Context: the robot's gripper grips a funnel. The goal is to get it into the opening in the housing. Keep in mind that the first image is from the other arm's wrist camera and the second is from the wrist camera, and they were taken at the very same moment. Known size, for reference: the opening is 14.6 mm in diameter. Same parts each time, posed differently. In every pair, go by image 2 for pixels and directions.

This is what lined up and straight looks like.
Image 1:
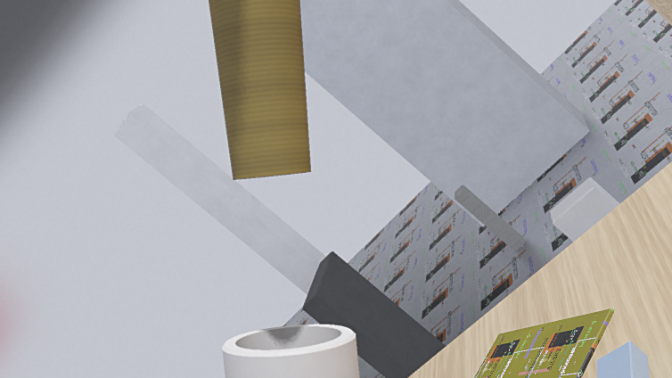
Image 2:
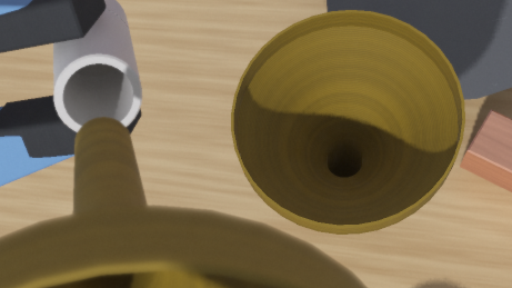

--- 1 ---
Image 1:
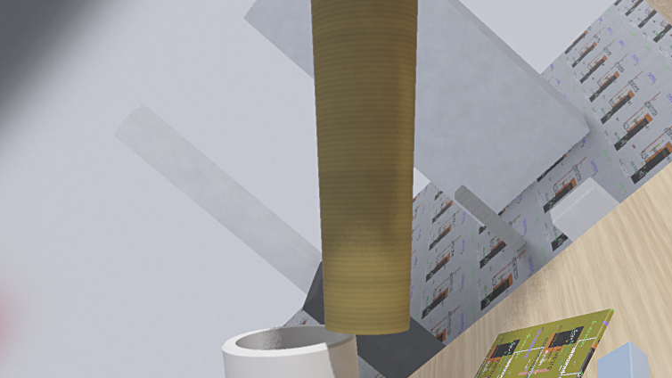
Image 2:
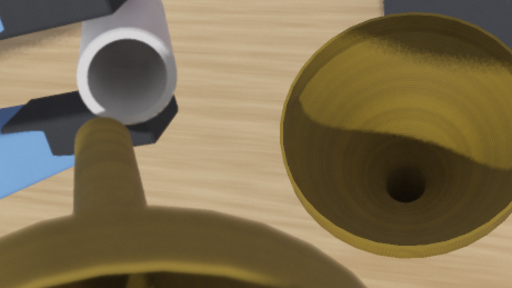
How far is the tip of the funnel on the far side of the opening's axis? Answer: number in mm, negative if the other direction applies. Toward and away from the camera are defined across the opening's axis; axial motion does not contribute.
11.9

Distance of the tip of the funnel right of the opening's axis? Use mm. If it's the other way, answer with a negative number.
-4.5

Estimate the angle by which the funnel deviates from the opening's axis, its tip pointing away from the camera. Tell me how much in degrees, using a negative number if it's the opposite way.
-4
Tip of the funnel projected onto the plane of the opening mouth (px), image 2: [103, 139]
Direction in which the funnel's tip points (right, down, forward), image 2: [-0.04, -0.49, 0.87]

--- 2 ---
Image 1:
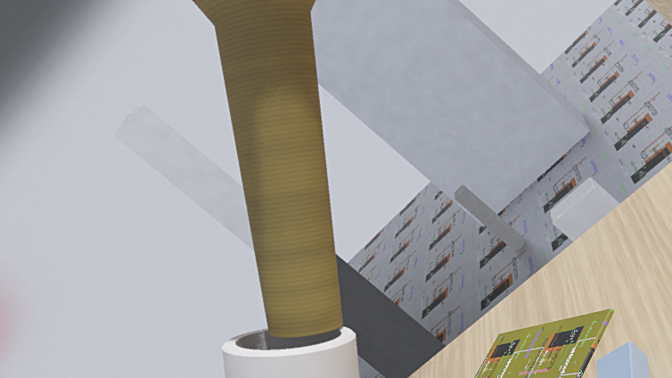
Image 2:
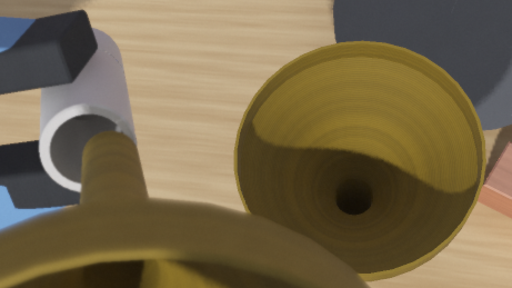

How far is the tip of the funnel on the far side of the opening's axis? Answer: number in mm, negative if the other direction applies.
1.7

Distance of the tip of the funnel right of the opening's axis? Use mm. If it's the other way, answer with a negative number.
4.0

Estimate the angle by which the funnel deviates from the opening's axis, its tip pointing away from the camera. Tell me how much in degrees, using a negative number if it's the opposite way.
2
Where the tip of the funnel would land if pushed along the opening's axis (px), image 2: [110, 156]
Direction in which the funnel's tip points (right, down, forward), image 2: [-0.02, -0.46, 0.89]
